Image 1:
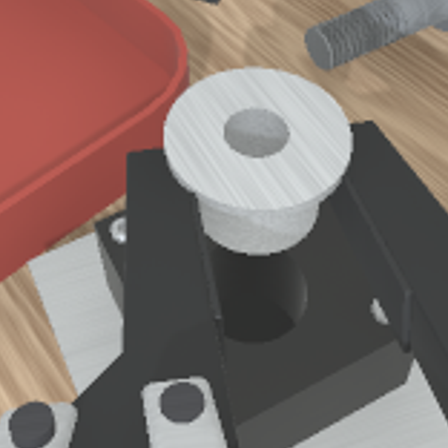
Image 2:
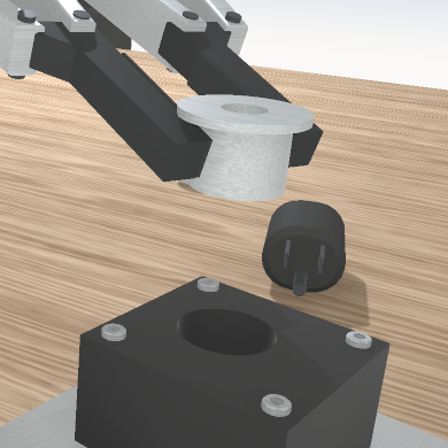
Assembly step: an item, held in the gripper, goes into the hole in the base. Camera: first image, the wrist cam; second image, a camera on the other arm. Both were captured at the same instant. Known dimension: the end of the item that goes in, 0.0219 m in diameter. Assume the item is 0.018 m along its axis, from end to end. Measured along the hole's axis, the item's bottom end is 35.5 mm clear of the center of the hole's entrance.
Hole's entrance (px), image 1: (249, 288)
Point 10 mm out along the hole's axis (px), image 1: (250, 262)
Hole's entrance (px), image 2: (226, 330)

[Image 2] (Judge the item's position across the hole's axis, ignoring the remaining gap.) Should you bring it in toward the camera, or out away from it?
In toward the camera

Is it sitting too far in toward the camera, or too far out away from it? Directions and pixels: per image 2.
Too far out away from it
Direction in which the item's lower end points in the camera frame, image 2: [-0.05, 0.94, 0.33]

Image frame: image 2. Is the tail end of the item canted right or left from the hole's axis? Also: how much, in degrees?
0 degrees
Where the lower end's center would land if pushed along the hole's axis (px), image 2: (219, 325)
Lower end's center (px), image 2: (235, 185)
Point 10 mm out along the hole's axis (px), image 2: (230, 292)
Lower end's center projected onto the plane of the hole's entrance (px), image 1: (252, 299)
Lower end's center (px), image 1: (254, 199)
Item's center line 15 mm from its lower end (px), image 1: (255, 142)

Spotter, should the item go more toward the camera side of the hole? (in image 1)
No

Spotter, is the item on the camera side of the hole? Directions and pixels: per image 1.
Yes
